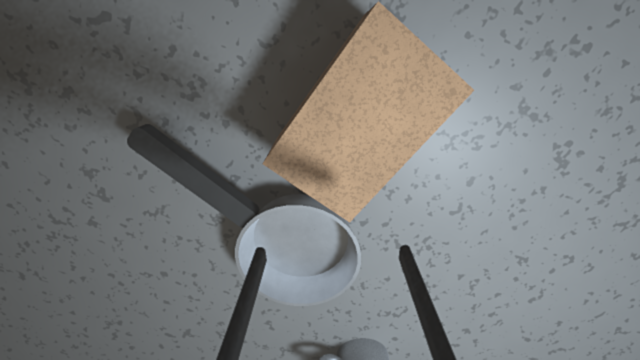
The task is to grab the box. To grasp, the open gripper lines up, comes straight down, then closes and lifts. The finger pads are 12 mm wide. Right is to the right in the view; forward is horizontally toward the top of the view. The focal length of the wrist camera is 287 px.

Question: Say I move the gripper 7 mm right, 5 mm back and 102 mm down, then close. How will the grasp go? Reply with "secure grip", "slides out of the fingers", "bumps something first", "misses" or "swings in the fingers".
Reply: slides out of the fingers

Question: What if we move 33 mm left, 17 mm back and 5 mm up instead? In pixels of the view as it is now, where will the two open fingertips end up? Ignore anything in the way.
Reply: [210, 283] and [338, 281]

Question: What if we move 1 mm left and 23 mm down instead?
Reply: [271, 230] and [388, 228]
